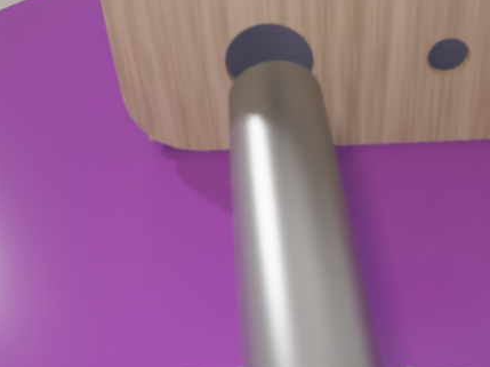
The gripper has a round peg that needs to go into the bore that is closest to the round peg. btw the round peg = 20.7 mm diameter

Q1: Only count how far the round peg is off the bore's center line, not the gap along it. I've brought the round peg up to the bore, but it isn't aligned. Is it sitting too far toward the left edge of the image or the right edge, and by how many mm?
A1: The right edge, 1.9 mm

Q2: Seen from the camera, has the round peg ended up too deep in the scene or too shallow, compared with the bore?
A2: Too deep

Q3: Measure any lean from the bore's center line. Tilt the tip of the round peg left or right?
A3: Right

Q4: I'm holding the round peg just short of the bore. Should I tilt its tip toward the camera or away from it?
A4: Away from the camera.
